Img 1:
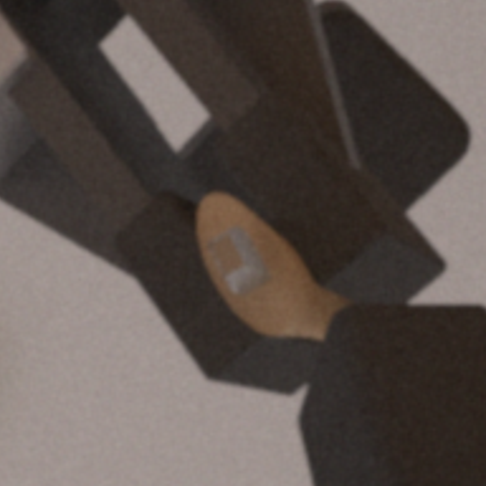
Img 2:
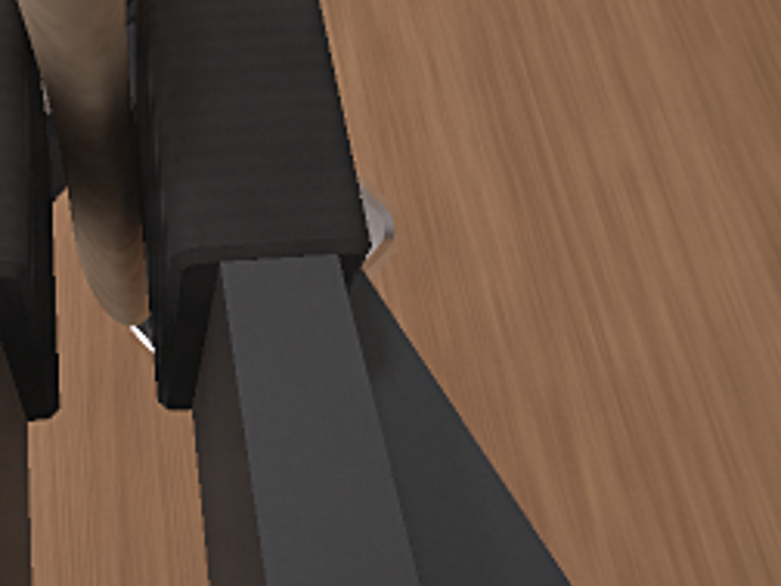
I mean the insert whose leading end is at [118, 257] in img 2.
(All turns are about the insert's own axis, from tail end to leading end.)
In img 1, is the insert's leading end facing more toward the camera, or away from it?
Toward
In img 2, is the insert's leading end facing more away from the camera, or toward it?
Away
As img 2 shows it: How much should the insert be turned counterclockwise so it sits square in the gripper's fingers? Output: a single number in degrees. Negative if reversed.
-8.6
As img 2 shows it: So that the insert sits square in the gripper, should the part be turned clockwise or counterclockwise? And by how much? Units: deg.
8.6° clockwise
